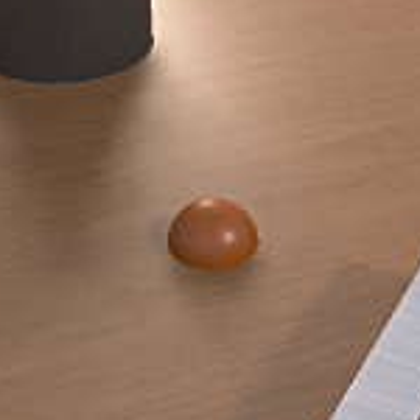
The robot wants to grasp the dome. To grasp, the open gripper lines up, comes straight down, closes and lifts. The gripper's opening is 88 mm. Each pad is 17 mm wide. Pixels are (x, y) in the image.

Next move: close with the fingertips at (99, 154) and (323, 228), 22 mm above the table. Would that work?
No.
